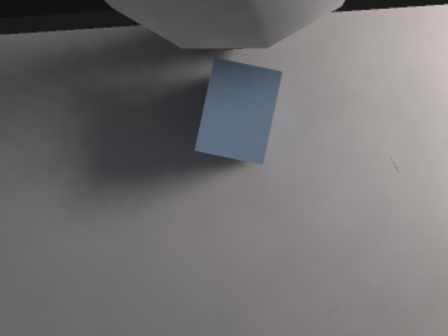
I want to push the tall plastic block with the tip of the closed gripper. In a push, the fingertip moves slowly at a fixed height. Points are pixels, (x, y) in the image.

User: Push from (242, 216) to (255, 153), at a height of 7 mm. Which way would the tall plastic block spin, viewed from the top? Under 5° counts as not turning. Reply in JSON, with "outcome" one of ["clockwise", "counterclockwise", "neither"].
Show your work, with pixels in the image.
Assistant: In the image, it goes mostly up.
The center of mass is at (238, 114).
The push's line passes right of the center of mass.
Pushing up, right of the center of mass, turns it counterclockwise.
Answer: {"outcome": "counterclockwise"}
